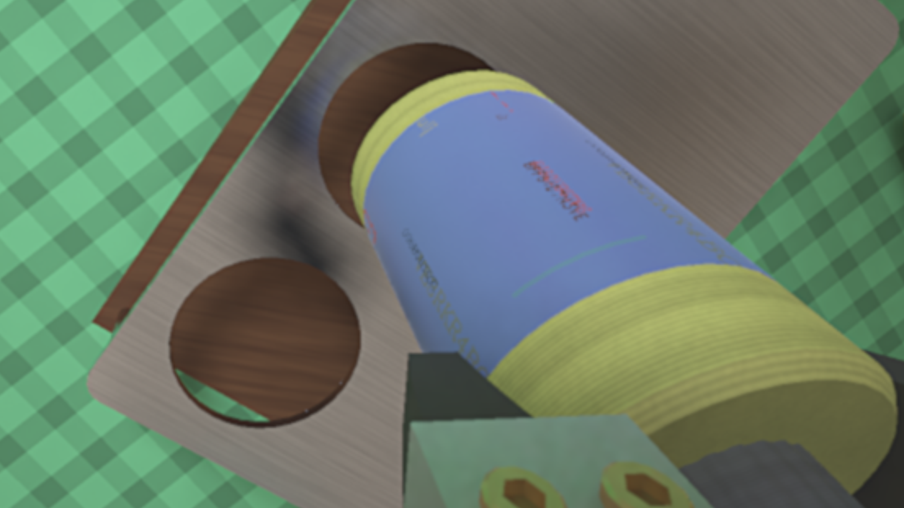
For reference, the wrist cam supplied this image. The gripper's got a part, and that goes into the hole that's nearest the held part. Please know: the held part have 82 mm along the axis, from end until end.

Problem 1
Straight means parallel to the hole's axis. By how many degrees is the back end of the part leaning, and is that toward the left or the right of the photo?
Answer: 5°, toward the right.

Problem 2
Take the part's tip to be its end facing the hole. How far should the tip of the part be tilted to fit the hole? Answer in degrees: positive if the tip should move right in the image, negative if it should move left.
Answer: +5°

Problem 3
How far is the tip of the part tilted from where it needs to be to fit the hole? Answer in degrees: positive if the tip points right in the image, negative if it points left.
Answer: -5°

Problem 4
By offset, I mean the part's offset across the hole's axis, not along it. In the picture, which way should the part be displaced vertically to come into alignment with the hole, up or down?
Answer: Up

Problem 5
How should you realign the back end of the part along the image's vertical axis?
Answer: Tilt it up

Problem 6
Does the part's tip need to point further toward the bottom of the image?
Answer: Yes

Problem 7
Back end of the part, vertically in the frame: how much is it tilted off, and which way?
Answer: 16°, down

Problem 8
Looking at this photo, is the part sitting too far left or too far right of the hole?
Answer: It's sitting too far right.
